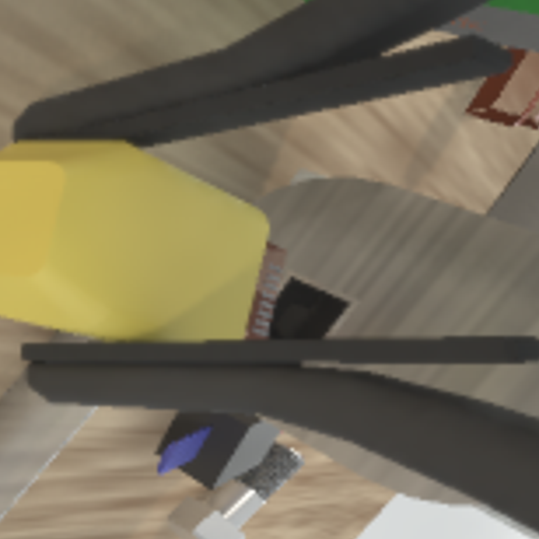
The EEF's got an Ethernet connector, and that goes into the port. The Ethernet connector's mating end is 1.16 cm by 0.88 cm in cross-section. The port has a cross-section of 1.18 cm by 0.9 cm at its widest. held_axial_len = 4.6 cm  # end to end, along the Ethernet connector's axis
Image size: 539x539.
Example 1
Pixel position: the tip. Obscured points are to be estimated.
(240, 298)

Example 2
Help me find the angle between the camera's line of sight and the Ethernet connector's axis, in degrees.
20.9

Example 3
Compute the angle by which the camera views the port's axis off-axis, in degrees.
14.8

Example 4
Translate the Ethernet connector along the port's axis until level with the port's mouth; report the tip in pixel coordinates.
(305, 317)

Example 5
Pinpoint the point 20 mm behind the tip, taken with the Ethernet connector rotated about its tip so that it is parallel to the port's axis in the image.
(167, 278)

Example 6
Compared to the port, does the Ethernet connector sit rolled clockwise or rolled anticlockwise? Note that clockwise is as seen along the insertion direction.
Anticlockwise

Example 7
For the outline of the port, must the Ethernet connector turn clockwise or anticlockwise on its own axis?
Clockwise

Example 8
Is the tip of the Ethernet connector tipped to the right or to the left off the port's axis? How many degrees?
2.5 degrees right

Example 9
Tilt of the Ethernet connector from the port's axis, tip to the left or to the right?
Right

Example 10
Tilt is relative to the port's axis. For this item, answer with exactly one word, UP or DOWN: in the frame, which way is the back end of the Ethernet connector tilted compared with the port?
UP

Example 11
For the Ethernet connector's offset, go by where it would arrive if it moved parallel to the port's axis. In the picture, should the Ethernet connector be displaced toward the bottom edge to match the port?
Yes

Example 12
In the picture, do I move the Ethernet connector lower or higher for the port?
Move it lower in the picture.
